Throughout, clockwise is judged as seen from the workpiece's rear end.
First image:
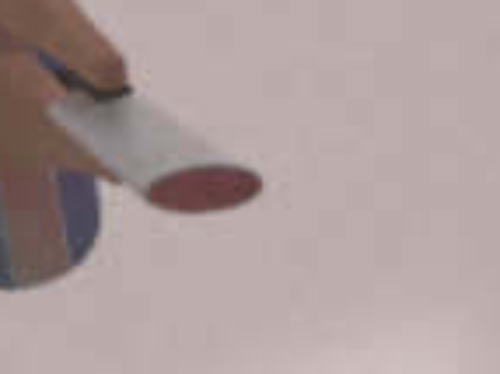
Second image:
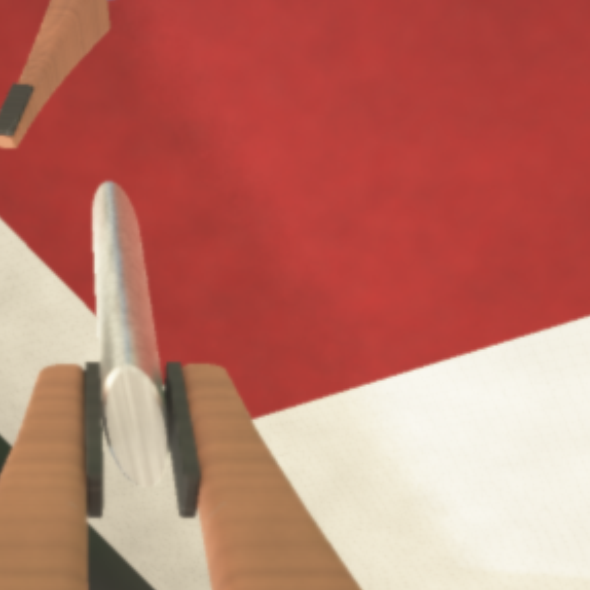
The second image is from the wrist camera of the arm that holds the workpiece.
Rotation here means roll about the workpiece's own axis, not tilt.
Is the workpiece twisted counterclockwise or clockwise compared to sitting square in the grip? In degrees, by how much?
counterclockwise, 11 degrees

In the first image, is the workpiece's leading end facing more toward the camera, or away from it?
toward
